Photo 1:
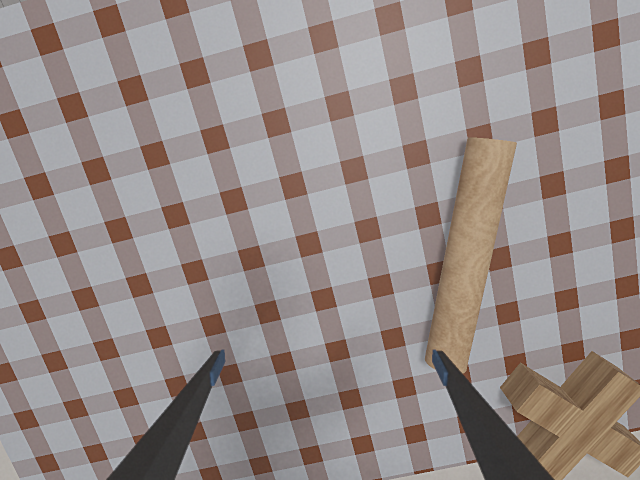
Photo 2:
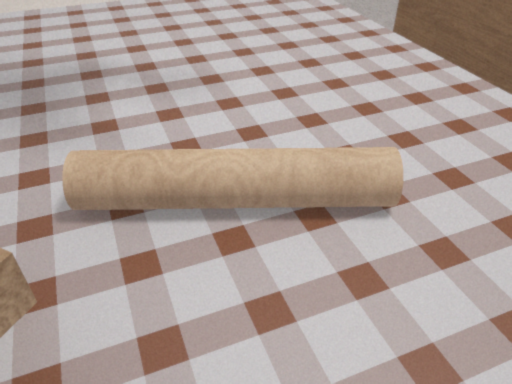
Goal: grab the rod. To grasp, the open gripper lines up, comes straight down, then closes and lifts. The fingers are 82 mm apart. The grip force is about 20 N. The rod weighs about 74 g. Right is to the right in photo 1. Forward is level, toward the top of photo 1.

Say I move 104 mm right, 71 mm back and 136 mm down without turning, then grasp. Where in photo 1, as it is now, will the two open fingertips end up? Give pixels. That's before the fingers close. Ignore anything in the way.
(410, 350) and (519, 349)

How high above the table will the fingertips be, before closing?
14 mm

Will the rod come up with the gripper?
Yes.
